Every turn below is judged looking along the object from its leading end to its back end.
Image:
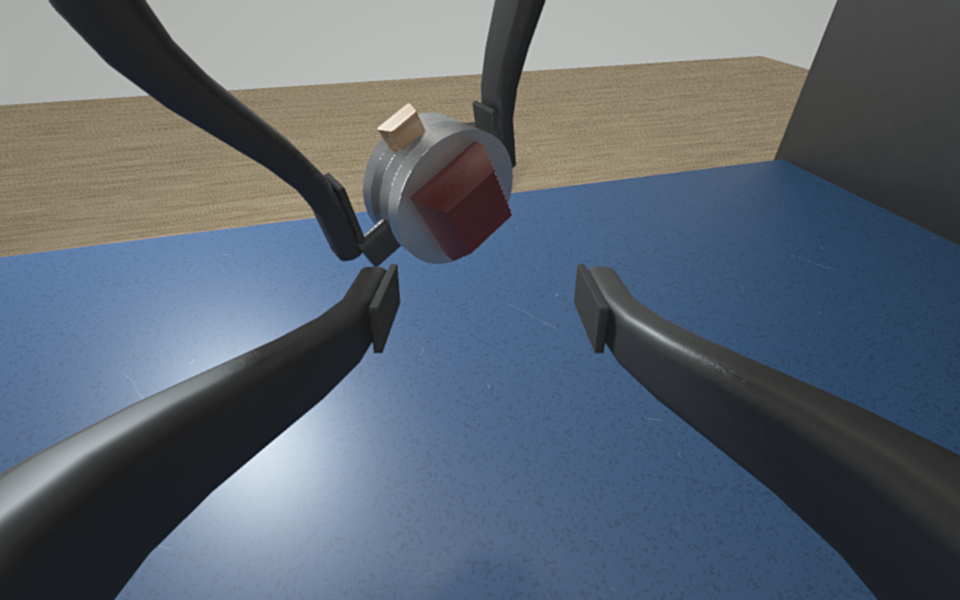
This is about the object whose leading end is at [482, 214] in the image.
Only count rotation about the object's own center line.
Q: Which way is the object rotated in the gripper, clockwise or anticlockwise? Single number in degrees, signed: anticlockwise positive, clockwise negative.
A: 13
